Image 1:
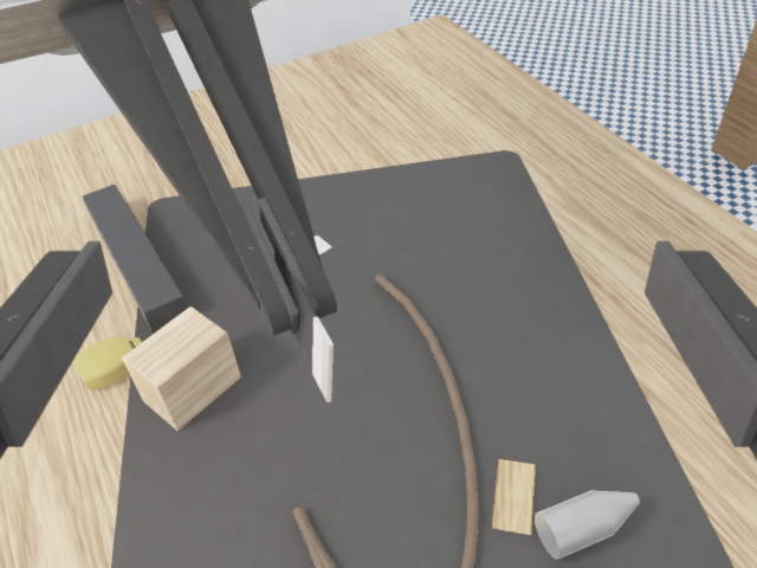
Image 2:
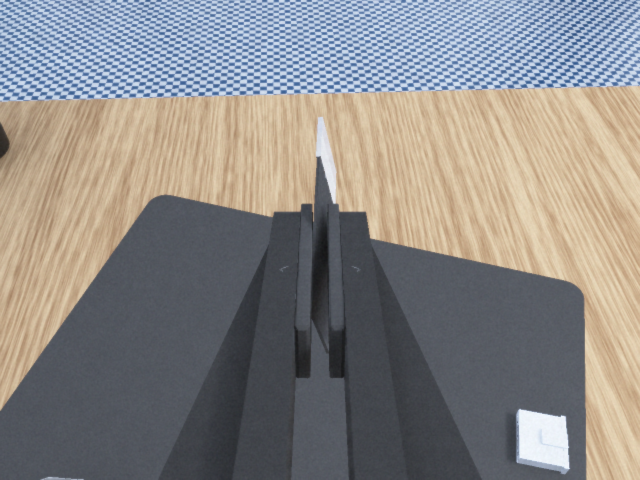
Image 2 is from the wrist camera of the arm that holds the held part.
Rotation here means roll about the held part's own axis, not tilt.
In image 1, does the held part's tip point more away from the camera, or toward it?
Toward
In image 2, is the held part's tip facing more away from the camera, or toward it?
Away
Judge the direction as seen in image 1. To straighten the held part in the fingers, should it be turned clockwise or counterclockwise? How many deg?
Counterclockwise, 11°
